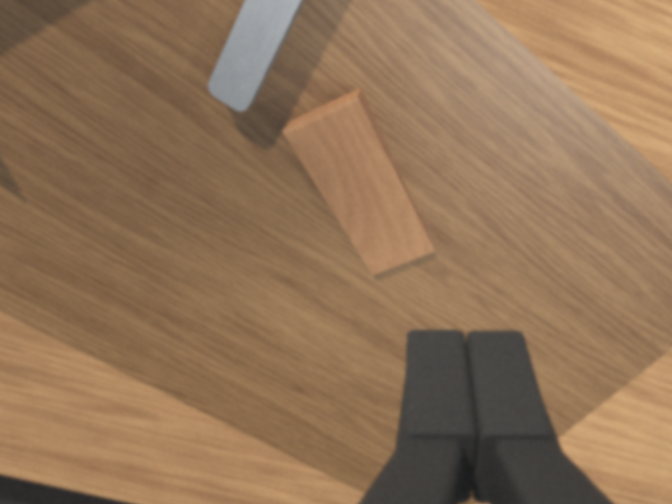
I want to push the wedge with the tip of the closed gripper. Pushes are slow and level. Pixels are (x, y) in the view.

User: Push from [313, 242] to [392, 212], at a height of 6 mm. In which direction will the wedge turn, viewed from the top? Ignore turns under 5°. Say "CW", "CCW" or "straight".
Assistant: CCW
